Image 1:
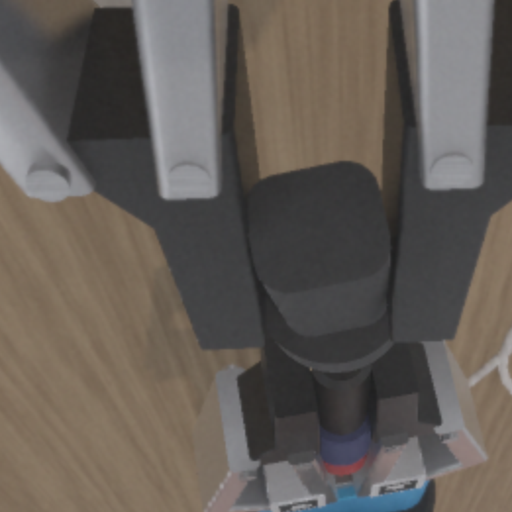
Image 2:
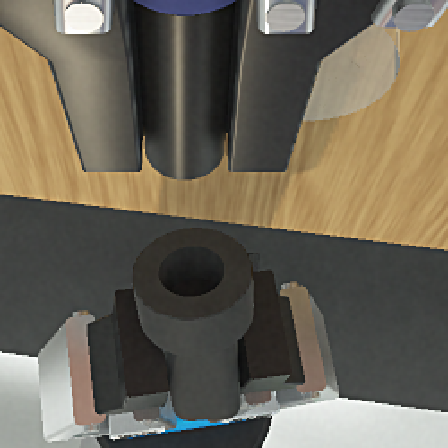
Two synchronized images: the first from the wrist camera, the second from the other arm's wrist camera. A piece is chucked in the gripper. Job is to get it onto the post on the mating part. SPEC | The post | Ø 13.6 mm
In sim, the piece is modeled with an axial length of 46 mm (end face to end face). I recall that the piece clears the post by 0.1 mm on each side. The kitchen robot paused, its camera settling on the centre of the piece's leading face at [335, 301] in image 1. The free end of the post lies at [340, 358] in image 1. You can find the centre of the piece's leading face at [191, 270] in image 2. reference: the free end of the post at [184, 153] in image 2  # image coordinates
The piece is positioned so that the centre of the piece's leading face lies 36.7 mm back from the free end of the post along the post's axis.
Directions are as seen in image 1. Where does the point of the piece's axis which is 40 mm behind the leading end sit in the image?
[320, 240]
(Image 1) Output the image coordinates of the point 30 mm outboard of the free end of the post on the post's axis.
[340, 301]
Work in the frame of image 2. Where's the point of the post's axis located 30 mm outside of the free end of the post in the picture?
[184, 242]
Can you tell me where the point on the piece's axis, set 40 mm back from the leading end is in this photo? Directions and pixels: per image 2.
[204, 378]
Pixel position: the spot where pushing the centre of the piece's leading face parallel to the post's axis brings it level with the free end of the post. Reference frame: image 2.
[193, 166]
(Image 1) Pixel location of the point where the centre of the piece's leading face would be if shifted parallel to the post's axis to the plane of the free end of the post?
[336, 371]
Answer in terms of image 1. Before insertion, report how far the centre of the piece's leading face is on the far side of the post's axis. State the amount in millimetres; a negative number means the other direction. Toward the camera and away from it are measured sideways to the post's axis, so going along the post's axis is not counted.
-3.0
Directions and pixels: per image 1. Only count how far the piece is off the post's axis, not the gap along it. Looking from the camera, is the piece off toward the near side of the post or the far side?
Near side
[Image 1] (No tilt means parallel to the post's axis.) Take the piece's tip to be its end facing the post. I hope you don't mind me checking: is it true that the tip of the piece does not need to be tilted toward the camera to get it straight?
No
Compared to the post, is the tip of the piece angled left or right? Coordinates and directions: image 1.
Right.
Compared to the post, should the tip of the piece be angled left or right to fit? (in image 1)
Left.
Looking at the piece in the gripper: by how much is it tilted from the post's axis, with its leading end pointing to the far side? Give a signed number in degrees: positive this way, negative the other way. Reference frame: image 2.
12
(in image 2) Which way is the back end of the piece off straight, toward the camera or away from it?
Toward the camera, by 12°.
